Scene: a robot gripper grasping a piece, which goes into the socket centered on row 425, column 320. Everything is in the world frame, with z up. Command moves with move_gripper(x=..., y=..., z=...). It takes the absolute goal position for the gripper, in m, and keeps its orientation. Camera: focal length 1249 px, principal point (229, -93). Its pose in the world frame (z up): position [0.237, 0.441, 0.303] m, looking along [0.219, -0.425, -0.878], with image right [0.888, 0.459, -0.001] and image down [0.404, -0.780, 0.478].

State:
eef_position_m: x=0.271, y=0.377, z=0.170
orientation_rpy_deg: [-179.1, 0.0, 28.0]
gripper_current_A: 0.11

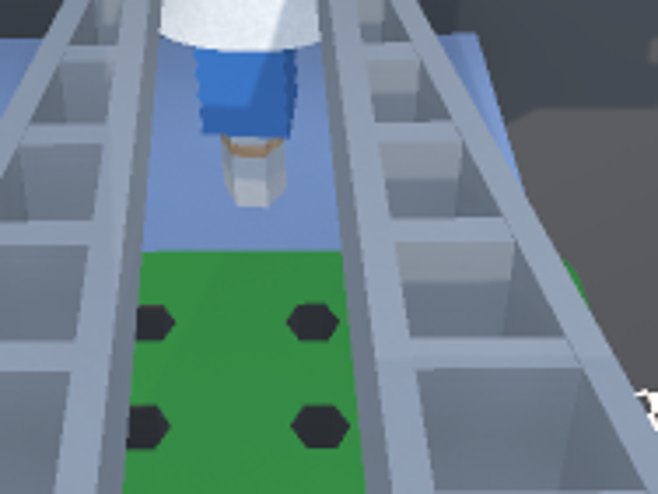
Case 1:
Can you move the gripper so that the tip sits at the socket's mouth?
move_gripper(x=0.302, y=0.340, z=0.170)
